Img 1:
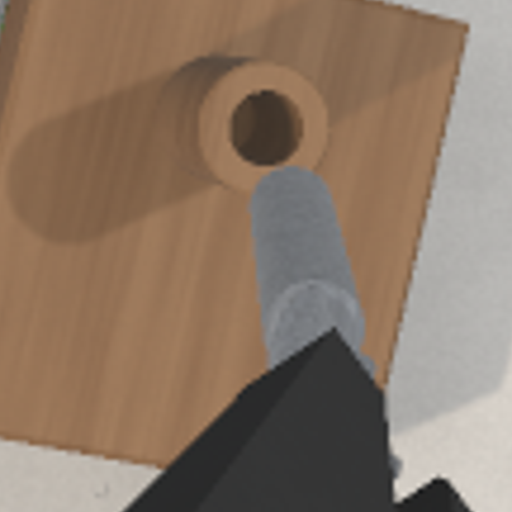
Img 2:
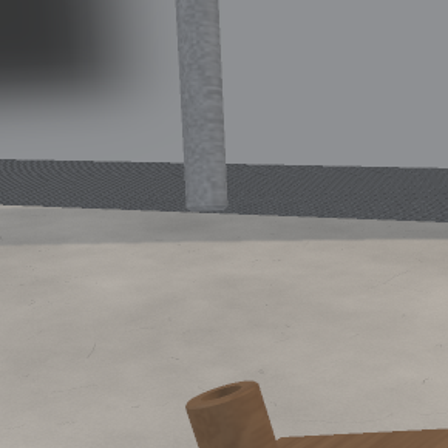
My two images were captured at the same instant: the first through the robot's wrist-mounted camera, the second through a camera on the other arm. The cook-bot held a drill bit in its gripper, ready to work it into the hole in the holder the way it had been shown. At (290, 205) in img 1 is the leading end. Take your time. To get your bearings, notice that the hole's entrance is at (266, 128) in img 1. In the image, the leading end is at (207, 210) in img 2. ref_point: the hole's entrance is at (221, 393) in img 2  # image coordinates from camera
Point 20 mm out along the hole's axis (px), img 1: (323, 141)
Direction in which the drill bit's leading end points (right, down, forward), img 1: [-0.08, -0.15, 0.98]
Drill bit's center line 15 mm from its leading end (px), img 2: (202, 113)
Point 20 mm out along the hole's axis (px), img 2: (184, 277)
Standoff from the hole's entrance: 2.90 cm
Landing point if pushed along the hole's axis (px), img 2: (259, 379)
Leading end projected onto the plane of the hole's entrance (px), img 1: (212, 178)

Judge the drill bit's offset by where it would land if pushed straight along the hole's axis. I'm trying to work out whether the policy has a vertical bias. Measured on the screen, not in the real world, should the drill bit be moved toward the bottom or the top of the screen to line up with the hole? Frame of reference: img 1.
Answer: Top

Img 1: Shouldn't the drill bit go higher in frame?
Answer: Yes

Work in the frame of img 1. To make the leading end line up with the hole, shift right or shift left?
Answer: Right

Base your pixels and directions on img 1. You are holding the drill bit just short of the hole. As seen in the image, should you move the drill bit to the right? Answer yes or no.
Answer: Yes

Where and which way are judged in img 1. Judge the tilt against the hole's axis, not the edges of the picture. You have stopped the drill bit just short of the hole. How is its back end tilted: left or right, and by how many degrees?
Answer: Left, 12°

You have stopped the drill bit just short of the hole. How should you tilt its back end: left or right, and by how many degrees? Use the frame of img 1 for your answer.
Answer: Right, 12°

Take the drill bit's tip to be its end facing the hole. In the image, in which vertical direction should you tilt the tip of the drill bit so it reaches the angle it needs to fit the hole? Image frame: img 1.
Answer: Down

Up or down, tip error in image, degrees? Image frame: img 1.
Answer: Up 9°

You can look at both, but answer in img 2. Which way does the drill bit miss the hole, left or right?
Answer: right

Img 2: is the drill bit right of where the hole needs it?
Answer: yes
